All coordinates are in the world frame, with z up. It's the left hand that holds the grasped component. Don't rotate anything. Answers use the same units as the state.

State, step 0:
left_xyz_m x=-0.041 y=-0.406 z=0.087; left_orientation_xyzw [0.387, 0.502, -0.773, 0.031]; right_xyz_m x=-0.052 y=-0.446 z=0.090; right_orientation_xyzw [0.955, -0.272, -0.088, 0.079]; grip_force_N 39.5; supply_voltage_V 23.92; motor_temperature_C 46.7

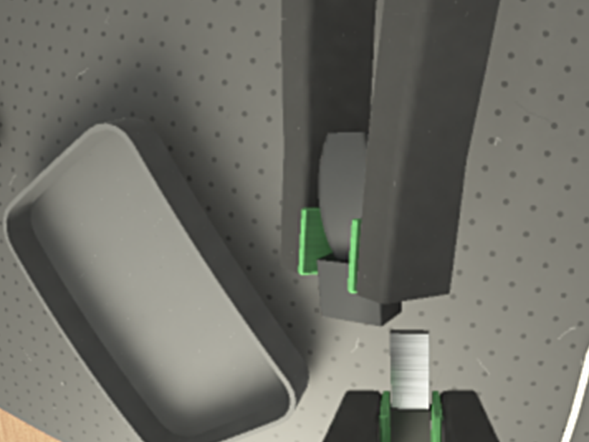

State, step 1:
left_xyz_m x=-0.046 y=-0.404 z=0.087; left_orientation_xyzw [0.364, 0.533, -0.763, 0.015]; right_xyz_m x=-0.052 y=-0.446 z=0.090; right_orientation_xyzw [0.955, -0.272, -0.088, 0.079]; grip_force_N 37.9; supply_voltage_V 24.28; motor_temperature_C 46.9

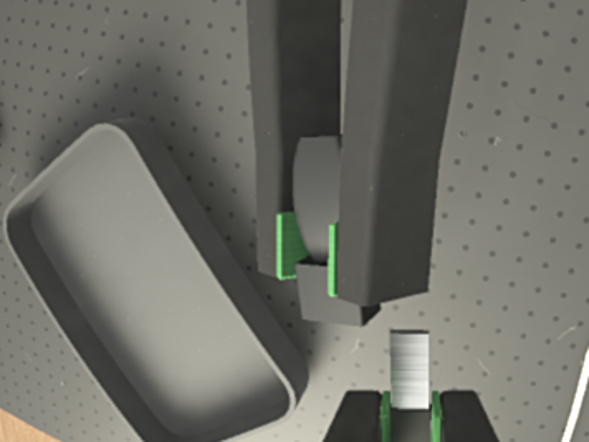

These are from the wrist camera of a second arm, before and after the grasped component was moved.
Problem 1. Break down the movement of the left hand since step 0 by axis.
x=-0.005 y=0.002 z=0.000
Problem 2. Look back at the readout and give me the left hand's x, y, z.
x=-0.046 y=-0.404 z=0.087
